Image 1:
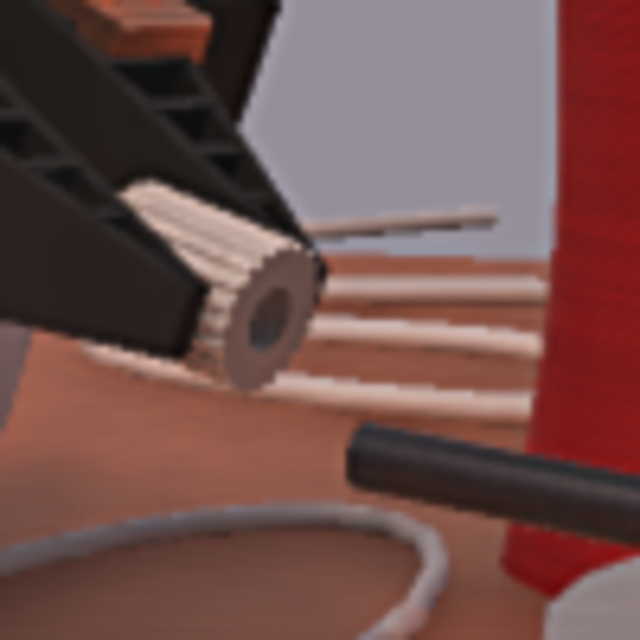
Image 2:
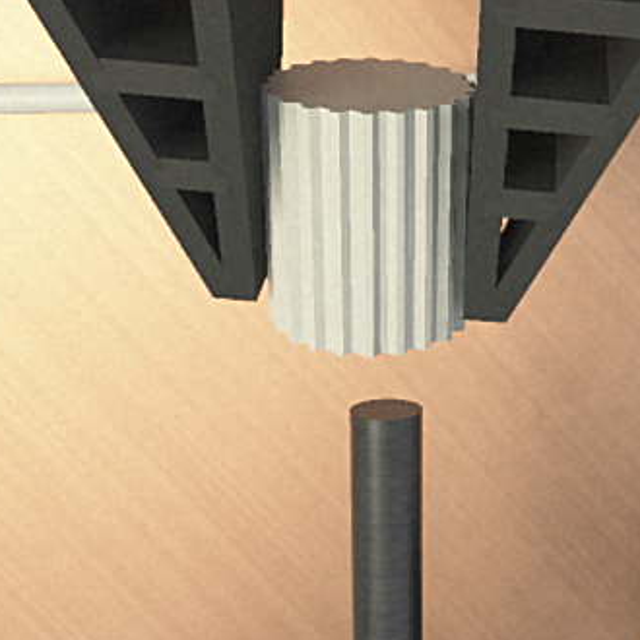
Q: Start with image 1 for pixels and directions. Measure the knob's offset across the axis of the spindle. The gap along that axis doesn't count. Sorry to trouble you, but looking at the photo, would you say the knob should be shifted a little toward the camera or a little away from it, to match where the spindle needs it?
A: away

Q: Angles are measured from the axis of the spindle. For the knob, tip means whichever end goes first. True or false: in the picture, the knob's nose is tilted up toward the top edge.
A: False

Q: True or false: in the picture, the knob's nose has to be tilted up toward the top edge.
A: True

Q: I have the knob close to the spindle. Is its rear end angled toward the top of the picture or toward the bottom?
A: Top

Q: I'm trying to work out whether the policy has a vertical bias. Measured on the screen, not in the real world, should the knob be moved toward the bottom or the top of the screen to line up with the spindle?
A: Bottom
